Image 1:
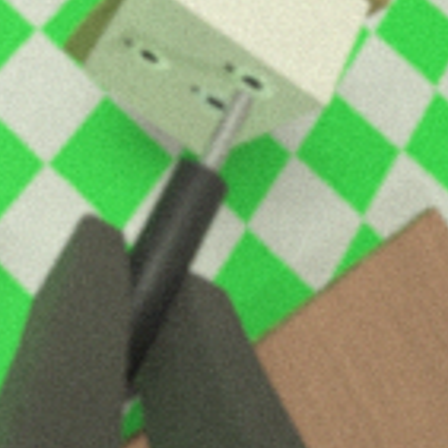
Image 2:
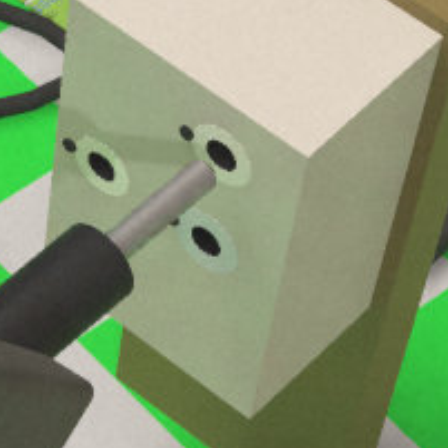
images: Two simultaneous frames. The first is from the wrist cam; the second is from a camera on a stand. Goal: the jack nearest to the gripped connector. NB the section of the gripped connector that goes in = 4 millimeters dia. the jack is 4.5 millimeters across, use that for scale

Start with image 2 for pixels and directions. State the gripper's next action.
It's lined up and straight, so slide it straight in.
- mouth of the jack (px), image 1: (252, 82)
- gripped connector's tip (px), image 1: (245, 94)
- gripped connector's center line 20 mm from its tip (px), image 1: (198, 185)
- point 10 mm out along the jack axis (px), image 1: (230, 126)
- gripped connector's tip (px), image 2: (206, 171)
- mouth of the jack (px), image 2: (221, 155)
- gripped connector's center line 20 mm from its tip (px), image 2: (88, 270)
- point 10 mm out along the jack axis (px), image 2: (164, 205)
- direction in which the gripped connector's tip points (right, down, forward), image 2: [0.73, -0.59, 0.34]
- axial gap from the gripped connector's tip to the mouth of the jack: 2.6 mm
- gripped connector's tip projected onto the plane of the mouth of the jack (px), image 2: (221, 158)
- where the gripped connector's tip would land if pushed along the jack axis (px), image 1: (251, 83)
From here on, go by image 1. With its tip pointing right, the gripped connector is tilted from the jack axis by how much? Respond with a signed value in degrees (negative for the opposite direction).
1
